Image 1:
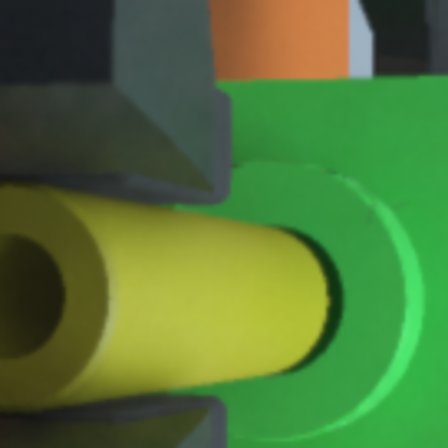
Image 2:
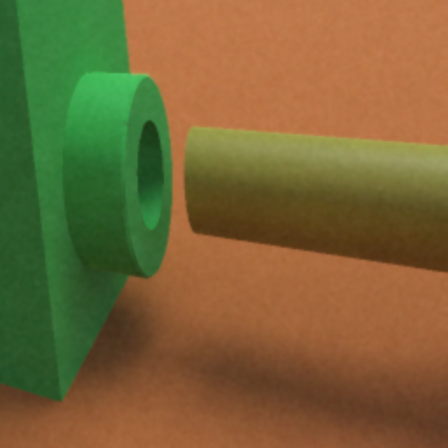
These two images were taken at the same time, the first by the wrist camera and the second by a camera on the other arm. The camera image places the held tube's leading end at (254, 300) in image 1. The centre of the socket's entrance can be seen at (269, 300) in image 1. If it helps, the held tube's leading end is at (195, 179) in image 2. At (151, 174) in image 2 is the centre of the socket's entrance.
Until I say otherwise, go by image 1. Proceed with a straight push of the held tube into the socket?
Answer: Yes. It's lined up and straight, so guide it straight in.
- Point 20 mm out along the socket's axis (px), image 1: (215, 299)
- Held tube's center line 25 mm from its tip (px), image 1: (178, 299)
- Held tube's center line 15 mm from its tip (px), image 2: (322, 194)
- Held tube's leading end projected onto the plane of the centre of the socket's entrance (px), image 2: (151, 174)
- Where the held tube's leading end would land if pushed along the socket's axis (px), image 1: (268, 300)
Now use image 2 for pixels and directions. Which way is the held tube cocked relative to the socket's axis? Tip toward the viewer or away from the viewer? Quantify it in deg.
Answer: 0.0 degrees
